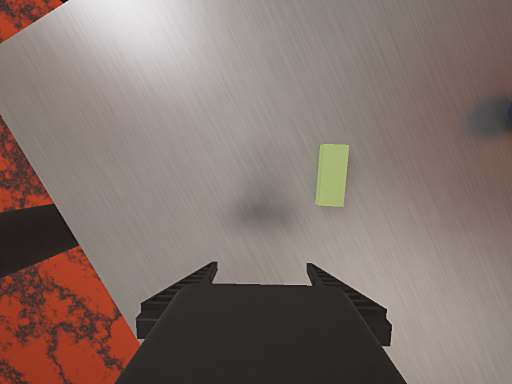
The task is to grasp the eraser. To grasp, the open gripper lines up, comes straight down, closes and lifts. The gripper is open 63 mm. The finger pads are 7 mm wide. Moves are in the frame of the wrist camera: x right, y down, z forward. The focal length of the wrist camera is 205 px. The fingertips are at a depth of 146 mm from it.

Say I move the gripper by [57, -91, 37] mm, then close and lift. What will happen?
It's held firmly, and lifts cleanly.
